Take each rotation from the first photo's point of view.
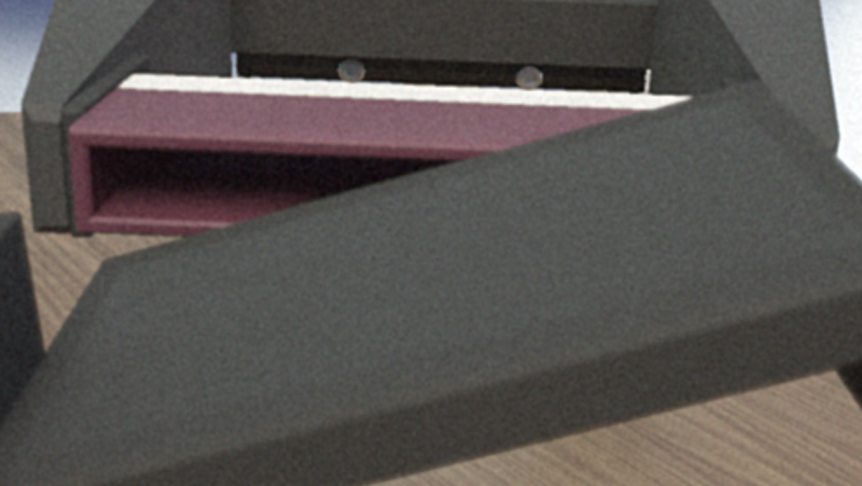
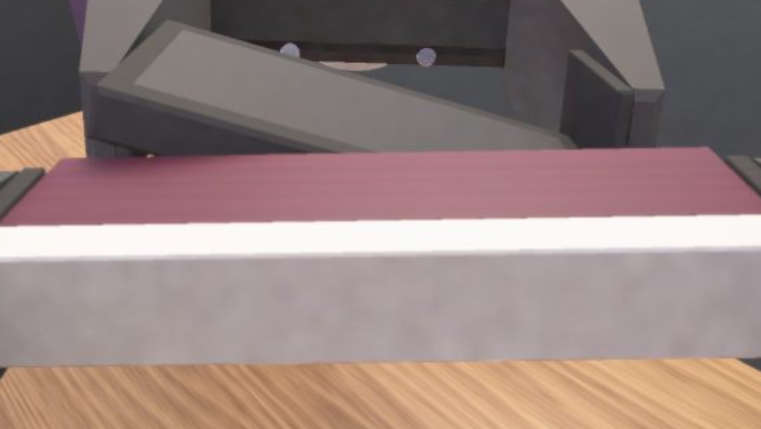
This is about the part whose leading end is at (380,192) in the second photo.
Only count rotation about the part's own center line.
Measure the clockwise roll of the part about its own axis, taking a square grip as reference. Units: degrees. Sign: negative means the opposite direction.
-15
